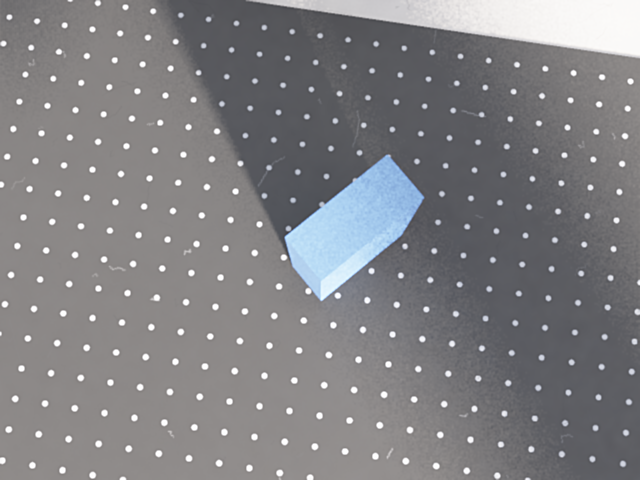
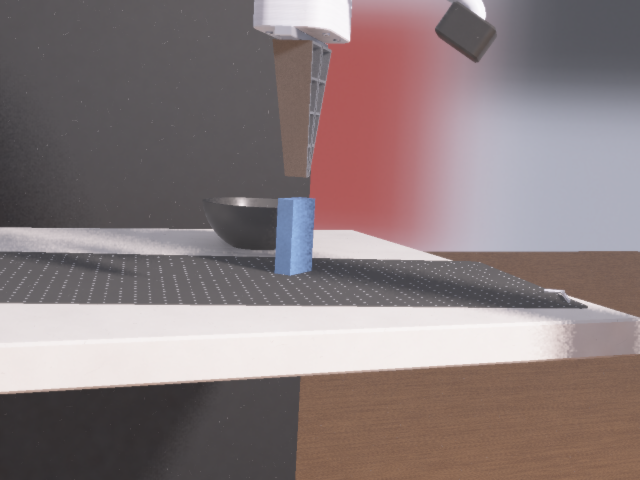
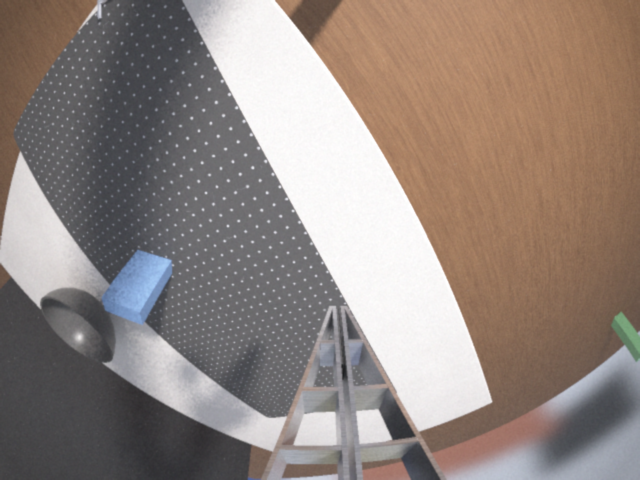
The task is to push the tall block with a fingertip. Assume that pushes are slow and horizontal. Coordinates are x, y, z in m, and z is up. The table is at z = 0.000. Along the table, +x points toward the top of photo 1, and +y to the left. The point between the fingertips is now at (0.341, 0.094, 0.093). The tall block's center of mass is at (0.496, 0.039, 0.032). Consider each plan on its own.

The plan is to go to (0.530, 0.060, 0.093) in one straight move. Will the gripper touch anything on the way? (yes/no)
no

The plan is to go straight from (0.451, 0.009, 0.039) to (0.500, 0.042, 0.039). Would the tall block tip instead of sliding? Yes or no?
Yes

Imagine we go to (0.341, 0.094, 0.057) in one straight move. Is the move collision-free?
Yes.

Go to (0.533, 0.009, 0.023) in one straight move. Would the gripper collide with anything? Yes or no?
Yes

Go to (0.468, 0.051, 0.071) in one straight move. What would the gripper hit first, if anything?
Nothing
